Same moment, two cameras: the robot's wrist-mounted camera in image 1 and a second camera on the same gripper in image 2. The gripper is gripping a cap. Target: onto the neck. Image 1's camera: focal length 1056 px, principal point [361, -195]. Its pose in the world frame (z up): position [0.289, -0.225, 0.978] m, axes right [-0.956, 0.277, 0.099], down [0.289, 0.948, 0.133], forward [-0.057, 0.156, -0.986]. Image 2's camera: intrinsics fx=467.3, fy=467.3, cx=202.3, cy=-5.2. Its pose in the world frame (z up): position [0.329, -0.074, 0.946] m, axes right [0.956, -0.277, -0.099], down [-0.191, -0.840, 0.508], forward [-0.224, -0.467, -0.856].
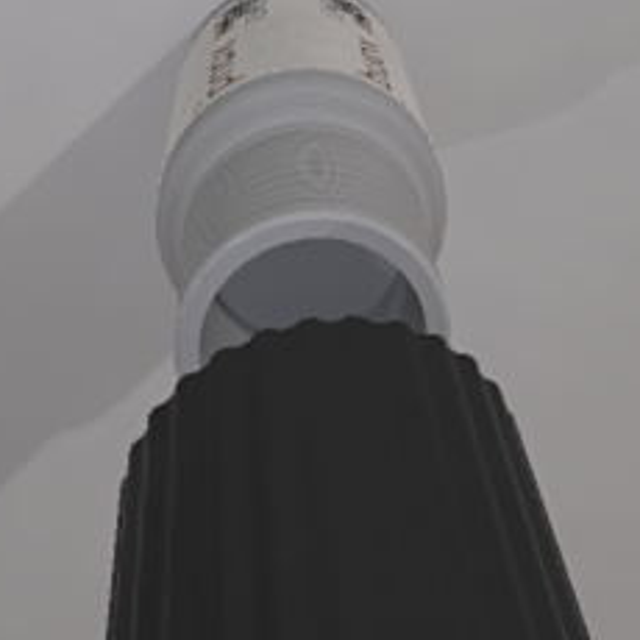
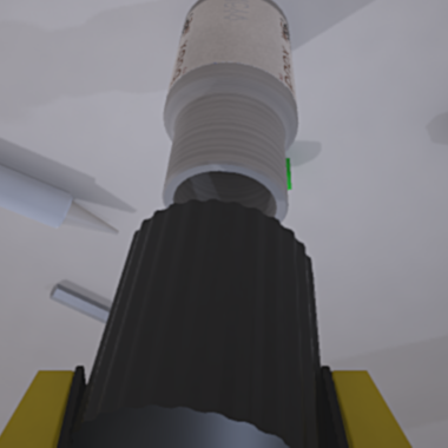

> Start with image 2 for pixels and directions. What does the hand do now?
Tilt the cap's tail end 2° right and 6° away from the camera, pivoting on its leading end. Shift the cap 3 mm away from the camera. Then slide it straight on.

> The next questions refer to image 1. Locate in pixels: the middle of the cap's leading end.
[325, 487]

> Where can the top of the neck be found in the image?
[314, 344]

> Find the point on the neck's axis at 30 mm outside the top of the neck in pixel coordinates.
[337, 621]

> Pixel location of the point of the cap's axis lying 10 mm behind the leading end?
[339, 602]

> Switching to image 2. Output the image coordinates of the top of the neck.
[224, 205]

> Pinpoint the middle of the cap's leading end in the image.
[219, 266]

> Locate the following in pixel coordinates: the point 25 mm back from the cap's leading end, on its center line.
[200, 437]

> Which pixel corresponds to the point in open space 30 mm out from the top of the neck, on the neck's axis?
[213, 373]

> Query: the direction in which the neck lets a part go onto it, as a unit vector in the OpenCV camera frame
[0.10, -0.51, 0.86]

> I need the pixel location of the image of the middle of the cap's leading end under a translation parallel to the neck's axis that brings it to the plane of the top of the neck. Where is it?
[224, 196]

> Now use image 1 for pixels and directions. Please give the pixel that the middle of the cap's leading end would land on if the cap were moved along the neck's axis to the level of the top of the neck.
[315, 372]
